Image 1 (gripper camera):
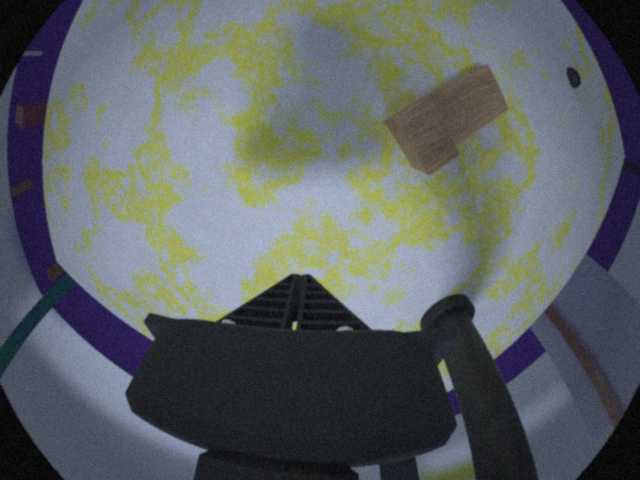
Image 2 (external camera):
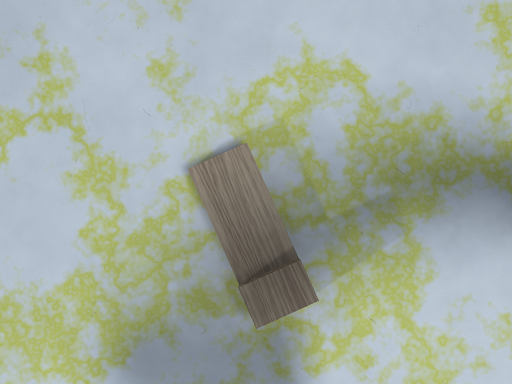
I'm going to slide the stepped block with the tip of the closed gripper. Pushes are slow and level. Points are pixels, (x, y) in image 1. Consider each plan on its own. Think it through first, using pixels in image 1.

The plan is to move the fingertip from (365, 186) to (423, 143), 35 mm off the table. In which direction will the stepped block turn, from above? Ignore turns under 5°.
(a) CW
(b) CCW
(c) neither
Center of mass: (447, 117)
The line of the push goes through the center of mass.
That leaves almost no lever to turn it.
Answer: c

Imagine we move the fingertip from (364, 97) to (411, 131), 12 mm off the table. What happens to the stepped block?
Center of mass: (447, 117)
Looking along the push, its line passes 35 mm right of the center of mass.
Pushing on the right turns it counterclockwise.
Answer: It slides, and turns counterclockwise by about 25° (seen from above).
